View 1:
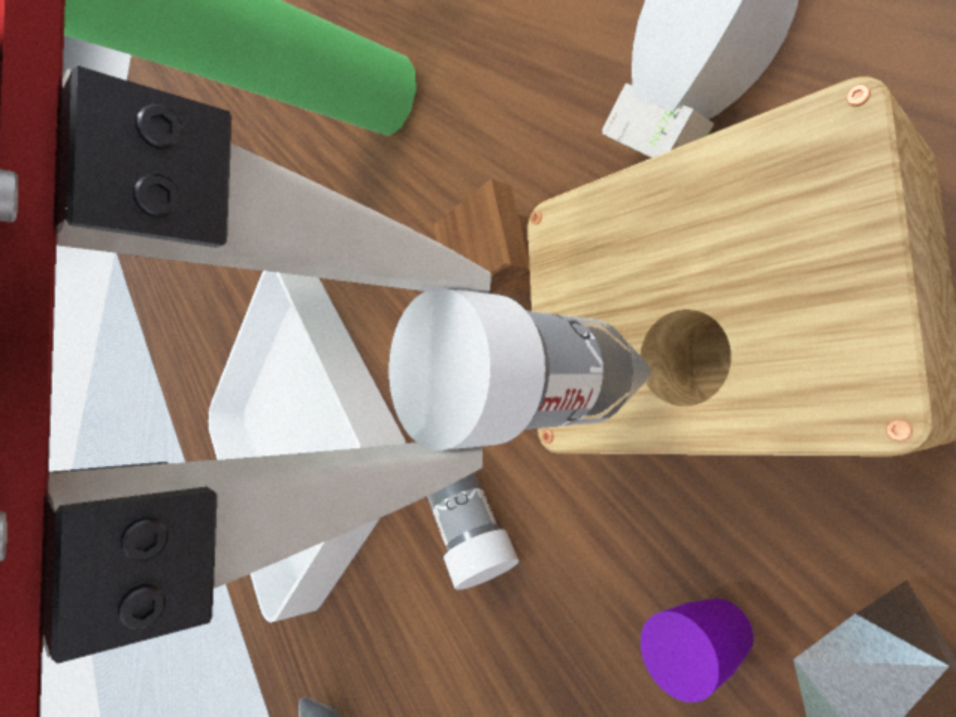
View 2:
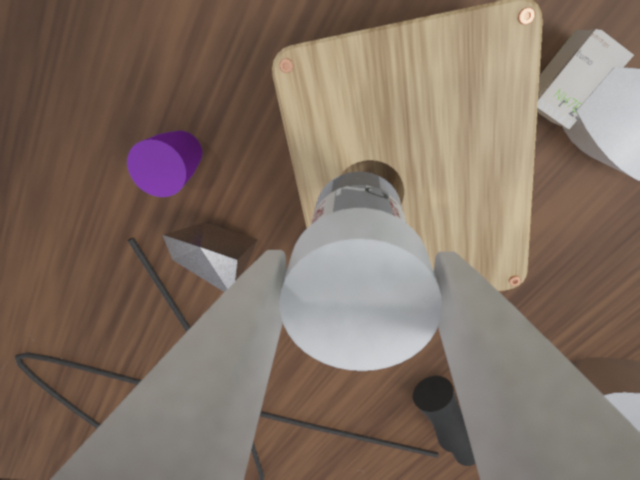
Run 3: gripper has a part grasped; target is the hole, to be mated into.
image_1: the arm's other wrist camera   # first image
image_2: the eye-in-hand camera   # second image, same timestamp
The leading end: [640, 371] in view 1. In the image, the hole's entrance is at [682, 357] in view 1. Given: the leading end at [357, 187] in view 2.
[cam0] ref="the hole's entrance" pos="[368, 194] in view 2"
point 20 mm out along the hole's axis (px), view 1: [643, 353]
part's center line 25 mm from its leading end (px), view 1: [582, 370]
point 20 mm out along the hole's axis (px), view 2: [372, 216]
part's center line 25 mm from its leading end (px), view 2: [357, 216]
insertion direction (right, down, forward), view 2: [0.05, -0.46, 0.88]
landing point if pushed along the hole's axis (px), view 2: [356, 177]
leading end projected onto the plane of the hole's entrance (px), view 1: [659, 373]

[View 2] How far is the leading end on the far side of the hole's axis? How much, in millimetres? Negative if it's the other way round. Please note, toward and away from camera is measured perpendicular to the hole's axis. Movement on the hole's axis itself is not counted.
-7

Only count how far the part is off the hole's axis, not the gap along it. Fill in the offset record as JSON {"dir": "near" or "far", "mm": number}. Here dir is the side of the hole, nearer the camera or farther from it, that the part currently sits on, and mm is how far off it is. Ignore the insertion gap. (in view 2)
{"dir": "near", "mm": 7}

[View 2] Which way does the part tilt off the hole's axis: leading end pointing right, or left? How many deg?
2 degrees right

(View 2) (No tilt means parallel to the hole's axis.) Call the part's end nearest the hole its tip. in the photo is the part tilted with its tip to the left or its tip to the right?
right

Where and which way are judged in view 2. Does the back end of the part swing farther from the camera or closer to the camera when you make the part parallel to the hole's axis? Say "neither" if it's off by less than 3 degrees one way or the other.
neither
